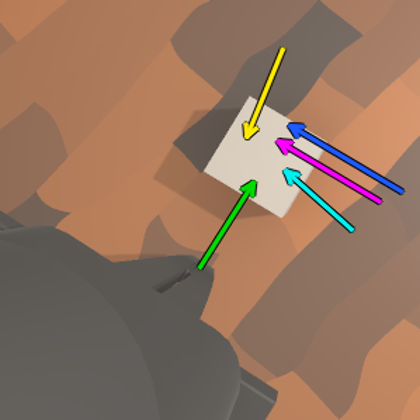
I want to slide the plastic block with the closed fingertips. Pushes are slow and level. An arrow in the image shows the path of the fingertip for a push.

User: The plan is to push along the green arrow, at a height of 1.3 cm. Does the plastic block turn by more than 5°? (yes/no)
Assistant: no
